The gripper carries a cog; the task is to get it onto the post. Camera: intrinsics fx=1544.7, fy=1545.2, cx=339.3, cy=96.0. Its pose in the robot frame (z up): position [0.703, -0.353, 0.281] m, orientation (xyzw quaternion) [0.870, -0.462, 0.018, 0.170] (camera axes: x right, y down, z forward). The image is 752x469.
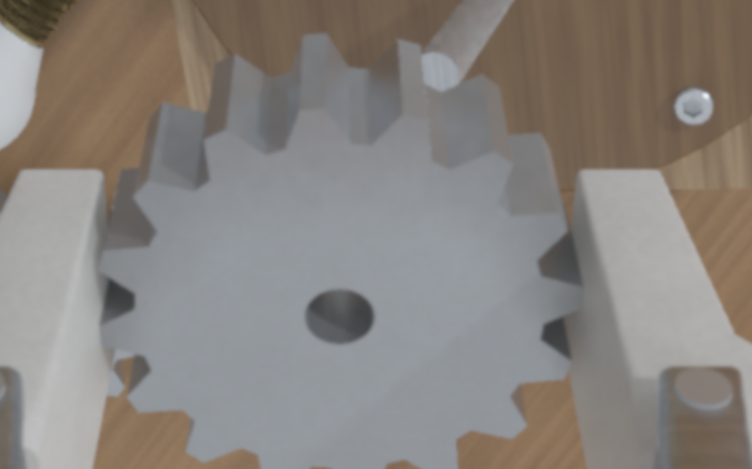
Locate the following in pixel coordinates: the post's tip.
(435, 75)

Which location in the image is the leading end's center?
(339, 232)

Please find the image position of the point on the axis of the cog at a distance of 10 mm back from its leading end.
(339, 289)

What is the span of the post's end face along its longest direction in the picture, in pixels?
49

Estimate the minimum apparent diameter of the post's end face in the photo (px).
45

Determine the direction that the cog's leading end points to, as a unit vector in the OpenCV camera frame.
[0.00, -0.51, 0.86]

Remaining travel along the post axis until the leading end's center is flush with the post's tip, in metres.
0.053 m

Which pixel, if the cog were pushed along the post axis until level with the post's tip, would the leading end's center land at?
(447, 74)

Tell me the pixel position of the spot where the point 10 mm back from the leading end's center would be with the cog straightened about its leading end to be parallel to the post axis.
(311, 272)

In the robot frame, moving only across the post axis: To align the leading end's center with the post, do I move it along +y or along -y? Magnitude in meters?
0.001 m +y

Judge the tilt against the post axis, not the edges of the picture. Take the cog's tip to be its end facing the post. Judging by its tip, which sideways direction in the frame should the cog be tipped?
Right

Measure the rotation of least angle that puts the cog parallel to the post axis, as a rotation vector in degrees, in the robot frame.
[-18, -2, -6]

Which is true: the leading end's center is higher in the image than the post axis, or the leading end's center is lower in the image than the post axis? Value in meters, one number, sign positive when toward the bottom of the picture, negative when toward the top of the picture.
0.000

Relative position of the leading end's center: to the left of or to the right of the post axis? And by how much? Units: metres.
0.002 m right

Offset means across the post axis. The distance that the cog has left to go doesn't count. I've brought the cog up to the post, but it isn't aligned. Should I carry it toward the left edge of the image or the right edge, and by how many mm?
The left edge, 2 mm

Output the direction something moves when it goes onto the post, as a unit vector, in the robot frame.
[0.32, -0.34, -0.89]

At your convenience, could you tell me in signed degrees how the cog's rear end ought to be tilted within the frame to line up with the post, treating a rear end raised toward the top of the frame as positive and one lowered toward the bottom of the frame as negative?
+10°

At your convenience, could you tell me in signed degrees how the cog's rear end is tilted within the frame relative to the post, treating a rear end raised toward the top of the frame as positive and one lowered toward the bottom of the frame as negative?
-10°
